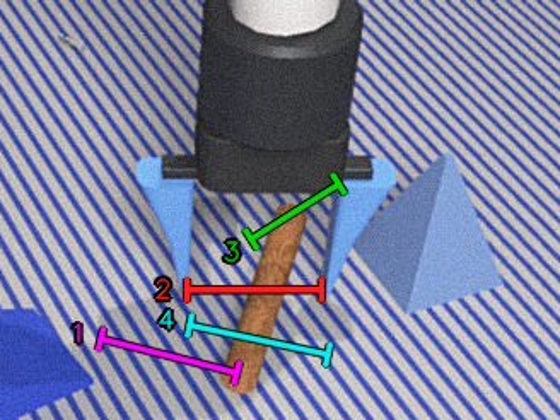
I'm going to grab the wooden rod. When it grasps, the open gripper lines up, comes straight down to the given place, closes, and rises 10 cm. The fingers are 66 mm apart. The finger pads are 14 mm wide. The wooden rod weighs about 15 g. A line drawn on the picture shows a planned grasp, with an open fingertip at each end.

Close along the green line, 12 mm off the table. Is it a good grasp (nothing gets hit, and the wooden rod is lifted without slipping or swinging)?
No
